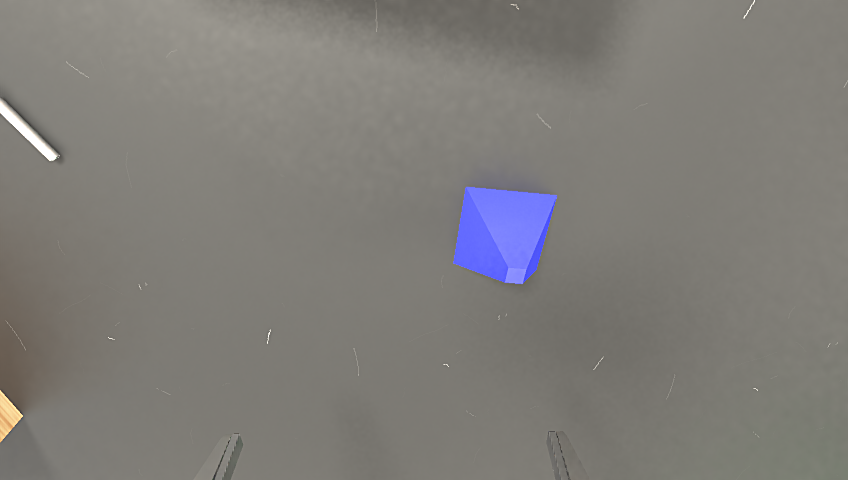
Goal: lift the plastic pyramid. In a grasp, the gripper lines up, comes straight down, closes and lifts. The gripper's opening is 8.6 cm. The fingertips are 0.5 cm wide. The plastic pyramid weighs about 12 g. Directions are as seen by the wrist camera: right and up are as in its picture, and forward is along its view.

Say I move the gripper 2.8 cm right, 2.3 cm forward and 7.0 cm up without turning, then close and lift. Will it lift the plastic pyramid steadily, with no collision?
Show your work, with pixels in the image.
Open fingertips: [352, 197] and [612, 194]
Their height above the table: 1.7 cm
Way in: clear.
Between the pads: nothing. They close 1.1 cm to the side of it.
Answer: No

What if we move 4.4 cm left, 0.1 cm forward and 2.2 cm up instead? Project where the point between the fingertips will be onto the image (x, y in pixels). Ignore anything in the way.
[239, 359]

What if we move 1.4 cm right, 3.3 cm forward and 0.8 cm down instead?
[441, 421]

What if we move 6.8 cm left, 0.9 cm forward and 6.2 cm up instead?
[172, 220]

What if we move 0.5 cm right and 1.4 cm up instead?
[411, 387]

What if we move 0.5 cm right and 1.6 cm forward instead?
[412, 416]

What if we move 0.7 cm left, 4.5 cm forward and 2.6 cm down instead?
[382, 455]

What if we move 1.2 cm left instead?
[353, 437]
